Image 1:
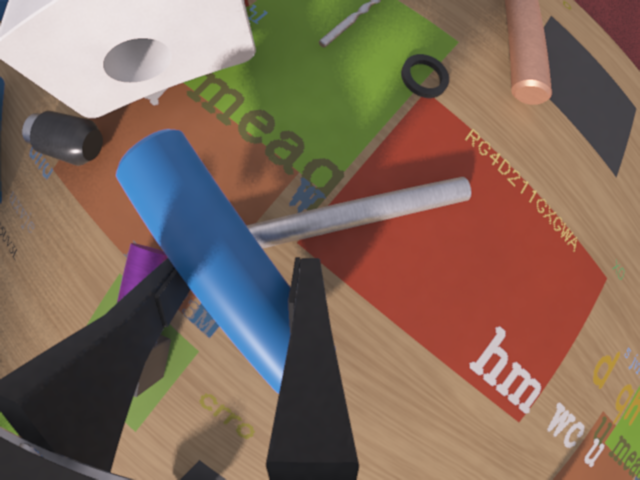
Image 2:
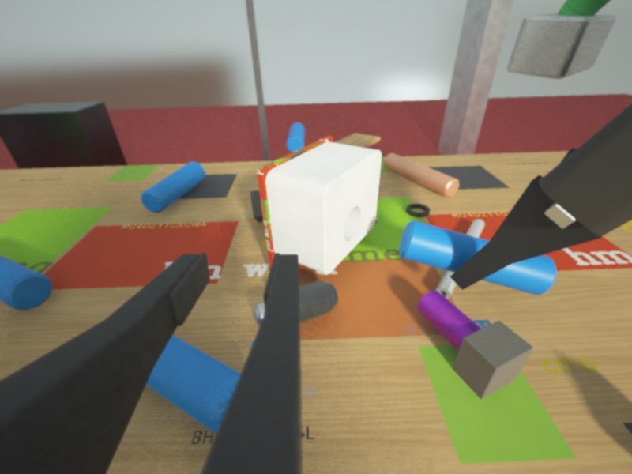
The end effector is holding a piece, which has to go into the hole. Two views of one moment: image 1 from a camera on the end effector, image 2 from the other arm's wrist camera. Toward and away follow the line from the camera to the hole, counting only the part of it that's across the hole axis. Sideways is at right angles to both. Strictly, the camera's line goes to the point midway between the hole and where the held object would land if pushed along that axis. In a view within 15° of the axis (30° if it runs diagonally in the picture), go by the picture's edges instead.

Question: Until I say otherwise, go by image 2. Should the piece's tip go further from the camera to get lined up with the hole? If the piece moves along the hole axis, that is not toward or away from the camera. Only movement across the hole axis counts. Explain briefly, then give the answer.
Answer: Image 2: tip at [404, 238], hole at [352, 223]
Image 1: tip at [147, 151], hole at [137, 61]
Let g be the gap along the axis, d the offset away from image 2's camera, and s the offset downward in image 2
s ≈ -0.5 mm
In image 2 it looks 35.5 mm out along the axis: 0.92 g + 0.38 d = 35.5
In image 1 it looks 1.2 mm across the axis (right is positive): 0.99 d - 0.15 s = 1.2
Solving: g = 38.1 mm, d = 1.1 mm
So: No
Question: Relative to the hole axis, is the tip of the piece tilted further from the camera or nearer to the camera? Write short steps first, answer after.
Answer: If it were straight, the piece would be seen about 77° from end-on
It's seen about 100° from end-on
Its rear end leans 100 - 77 = 23° further from the camera, so its tip points nearer to the camera
So: Nearer
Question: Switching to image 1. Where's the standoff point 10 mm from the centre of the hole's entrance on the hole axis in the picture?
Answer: [138, 82]
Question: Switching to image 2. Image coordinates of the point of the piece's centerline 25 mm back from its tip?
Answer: [442, 248]
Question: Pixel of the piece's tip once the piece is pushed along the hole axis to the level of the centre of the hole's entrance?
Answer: [353, 223]
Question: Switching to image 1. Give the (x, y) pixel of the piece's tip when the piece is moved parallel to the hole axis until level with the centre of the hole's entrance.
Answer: [140, 60]
